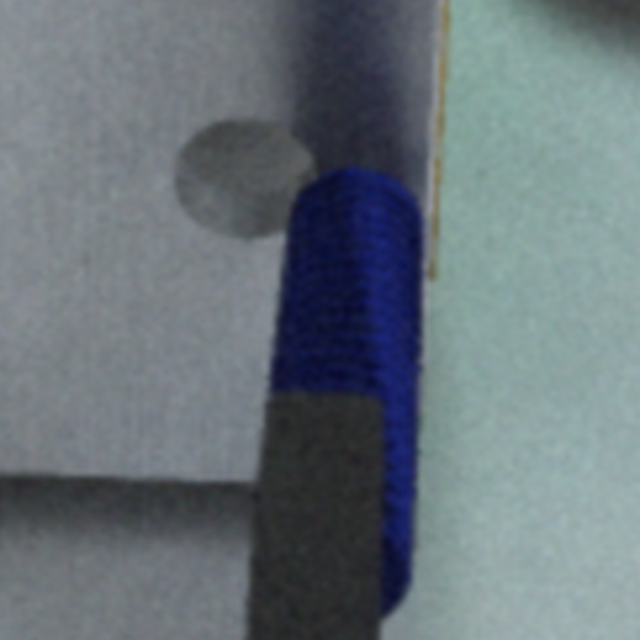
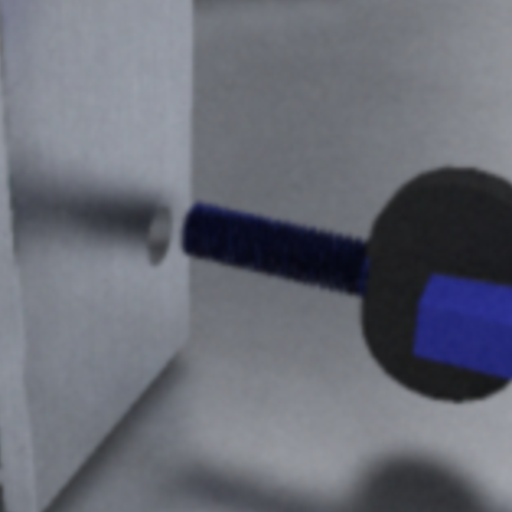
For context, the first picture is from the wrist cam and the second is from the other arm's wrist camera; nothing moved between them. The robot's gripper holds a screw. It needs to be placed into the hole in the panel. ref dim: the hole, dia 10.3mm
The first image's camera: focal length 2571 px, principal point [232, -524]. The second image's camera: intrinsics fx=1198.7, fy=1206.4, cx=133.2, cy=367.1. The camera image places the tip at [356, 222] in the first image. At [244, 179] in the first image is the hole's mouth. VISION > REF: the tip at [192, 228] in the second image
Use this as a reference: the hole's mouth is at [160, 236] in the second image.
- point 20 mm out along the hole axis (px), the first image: [234, 364]
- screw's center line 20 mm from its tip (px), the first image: [342, 418]
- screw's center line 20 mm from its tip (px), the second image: [298, 253]
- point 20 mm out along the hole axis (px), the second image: [271, 258]
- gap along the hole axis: 2.5 mm
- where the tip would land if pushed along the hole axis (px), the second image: [179, 226]
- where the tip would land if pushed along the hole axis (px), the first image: [356, 201]

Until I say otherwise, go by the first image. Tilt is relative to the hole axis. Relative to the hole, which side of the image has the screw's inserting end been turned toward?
Right

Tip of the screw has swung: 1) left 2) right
2

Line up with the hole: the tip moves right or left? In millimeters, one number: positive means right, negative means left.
-8.0

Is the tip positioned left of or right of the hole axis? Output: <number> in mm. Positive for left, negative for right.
-8.0

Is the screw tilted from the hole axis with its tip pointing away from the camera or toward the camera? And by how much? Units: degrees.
toward, 1°
